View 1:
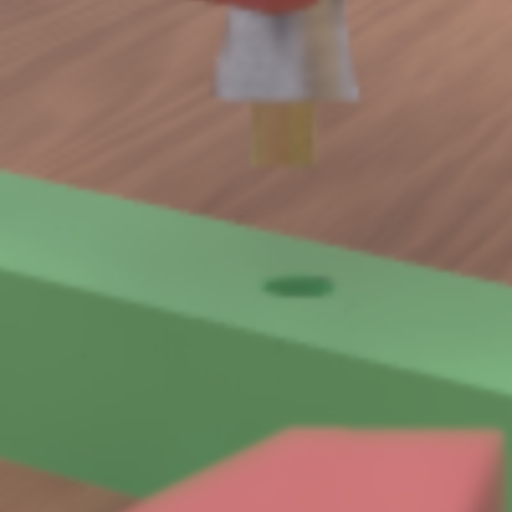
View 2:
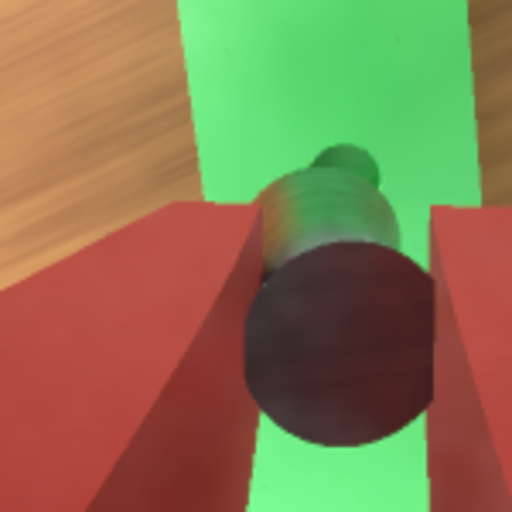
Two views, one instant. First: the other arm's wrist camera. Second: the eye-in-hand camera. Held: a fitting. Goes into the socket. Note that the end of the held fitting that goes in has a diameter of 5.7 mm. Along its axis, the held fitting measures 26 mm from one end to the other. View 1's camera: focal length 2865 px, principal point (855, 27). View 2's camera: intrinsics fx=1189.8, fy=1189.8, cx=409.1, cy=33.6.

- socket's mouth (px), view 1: (298, 285)
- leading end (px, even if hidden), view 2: (313, 228)
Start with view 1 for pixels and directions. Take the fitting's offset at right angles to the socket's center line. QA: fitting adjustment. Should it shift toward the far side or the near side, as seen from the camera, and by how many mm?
Far side, 1.5 mm
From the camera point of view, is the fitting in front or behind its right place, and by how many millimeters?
In front, 1.5 mm
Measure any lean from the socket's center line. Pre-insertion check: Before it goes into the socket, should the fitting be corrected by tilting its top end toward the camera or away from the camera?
Its top end should be tilted 11.6° toward the camera.
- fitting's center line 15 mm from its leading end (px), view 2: (330, 286)
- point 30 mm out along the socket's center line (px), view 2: (331, 351)
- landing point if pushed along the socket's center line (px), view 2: (319, 177)
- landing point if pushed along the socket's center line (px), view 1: (279, 290)
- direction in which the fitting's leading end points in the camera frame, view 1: [-0.02, 1.00, -0.01]
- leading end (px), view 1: (283, 165)
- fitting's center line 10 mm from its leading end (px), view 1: (285, 48)
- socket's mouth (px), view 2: (344, 179)
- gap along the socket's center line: 11.1 mm
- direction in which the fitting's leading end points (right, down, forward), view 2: [-0.16, -0.10, 0.98]
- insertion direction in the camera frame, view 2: [-0.02, -0.26, 0.97]
